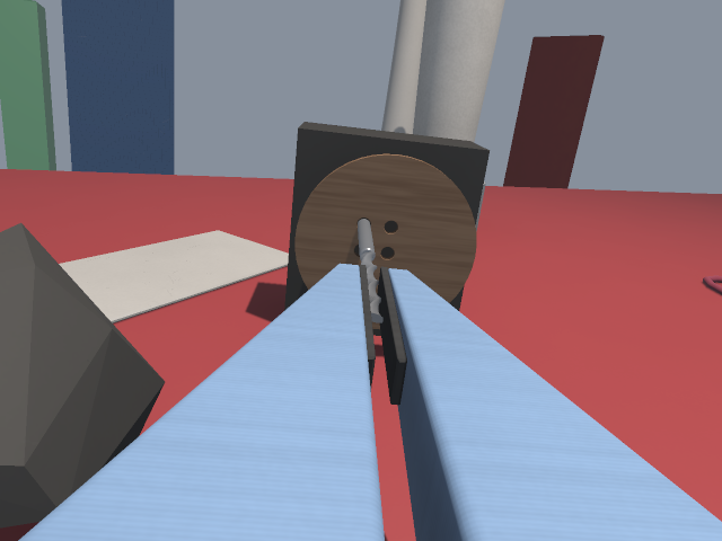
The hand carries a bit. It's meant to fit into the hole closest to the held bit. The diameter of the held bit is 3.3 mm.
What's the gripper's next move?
It's lined up and straight, so guide it straight in.
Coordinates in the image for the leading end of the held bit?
(363, 224)
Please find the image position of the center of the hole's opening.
(363, 224)
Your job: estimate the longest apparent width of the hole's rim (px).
14 px
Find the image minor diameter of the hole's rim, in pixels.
13 px
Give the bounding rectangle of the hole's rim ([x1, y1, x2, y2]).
[357, 217, 370, 231]
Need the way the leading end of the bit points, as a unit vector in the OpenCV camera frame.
[-0.03, -0.33, 0.94]
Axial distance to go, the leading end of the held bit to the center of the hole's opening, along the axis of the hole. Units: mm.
Unclear from nearly end-on: probably 0 to 13 mm. A side view would help.
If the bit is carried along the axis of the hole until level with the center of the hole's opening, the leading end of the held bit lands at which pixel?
(363, 224)
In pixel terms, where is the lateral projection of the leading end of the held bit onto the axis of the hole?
(363, 224)
